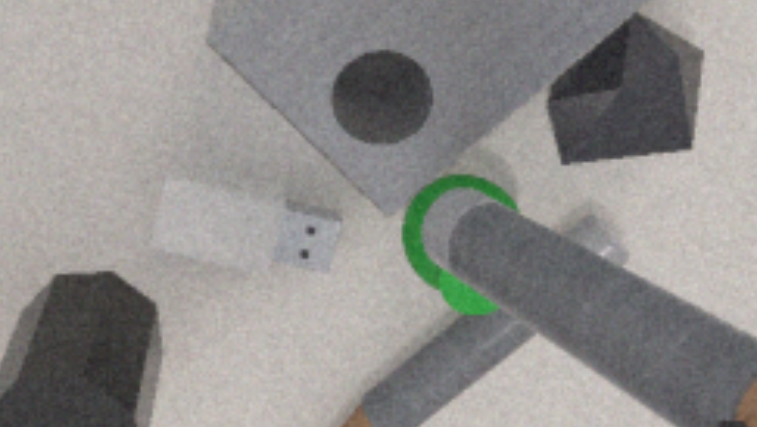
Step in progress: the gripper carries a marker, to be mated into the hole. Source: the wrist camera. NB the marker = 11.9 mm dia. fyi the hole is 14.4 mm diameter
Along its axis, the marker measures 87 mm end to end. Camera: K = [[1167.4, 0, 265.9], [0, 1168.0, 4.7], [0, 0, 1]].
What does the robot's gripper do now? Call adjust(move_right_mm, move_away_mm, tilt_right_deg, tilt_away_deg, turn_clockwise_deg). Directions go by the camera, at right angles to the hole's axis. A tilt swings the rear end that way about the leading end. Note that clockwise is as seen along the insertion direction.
adjust(-5.9, -20.5, -23, 5, 0)
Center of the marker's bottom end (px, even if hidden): [456, 226]
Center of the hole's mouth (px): [382, 98]
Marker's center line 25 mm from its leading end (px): [554, 286]
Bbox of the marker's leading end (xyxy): [425, 193, 486, 260]
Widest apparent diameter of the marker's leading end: 69 px
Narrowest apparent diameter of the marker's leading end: 59 px
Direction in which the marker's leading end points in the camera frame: [-0.33, -0.11, 0.94]
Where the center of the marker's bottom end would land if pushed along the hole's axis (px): [453, 216]
